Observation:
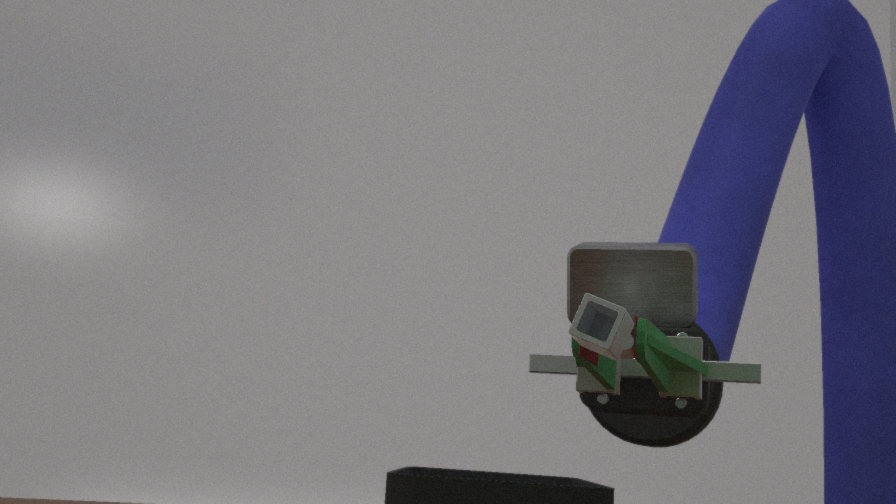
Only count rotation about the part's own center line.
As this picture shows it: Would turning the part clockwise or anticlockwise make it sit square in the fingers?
anticlockwise
